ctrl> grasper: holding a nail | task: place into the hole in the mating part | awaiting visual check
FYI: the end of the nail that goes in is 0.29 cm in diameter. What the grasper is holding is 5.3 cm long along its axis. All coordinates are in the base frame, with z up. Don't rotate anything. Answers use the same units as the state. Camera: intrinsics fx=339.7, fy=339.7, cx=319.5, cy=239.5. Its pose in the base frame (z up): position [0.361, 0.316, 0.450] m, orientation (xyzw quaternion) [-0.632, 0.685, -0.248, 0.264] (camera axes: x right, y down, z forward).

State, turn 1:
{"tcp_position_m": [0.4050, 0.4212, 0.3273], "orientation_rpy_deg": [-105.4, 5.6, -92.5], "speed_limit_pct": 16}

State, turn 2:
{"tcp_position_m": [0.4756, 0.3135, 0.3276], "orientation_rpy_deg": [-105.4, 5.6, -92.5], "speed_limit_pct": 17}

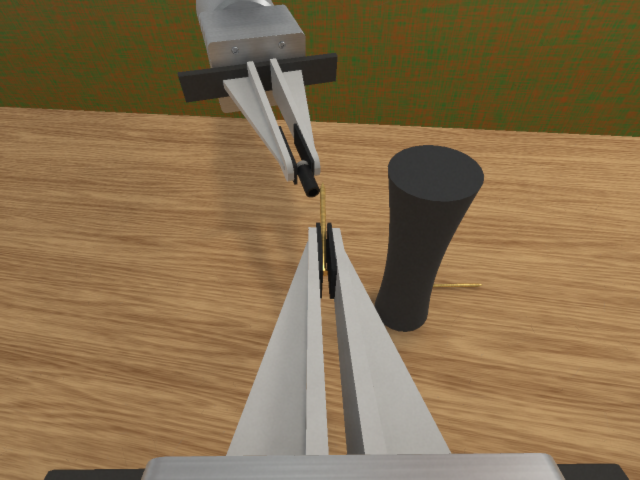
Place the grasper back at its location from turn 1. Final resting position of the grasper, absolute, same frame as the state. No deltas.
[0.4050, 0.4212, 0.3273]
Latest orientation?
[-105.4, 5.6, -92.5]
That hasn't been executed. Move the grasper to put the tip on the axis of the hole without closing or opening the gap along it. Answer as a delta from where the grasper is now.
[-0.0006, 0.0055, -0.0062]
